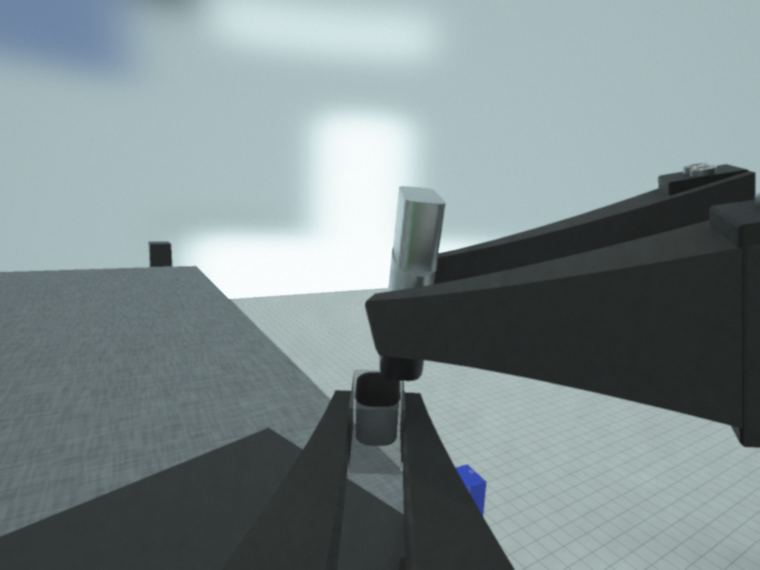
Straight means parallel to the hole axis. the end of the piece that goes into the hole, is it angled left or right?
left

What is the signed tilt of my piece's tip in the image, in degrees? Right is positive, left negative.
-3°

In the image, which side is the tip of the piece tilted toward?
Left

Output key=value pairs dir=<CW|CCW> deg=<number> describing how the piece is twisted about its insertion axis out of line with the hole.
dir=CCW deg=3

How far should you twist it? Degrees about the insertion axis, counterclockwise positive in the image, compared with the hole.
-3

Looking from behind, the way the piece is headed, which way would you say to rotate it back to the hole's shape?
Clockwise.

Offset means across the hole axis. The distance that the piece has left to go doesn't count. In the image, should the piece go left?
Yes

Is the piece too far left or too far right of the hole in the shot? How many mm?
Right, 7 mm

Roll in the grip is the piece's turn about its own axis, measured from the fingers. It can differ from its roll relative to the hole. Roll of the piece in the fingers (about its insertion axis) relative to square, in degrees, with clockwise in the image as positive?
-25°

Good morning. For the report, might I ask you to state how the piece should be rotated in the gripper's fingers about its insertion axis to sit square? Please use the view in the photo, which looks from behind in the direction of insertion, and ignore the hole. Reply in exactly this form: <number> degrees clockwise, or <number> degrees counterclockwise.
25 degrees clockwise

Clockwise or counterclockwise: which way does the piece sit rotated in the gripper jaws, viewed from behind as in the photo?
Counterclockwise
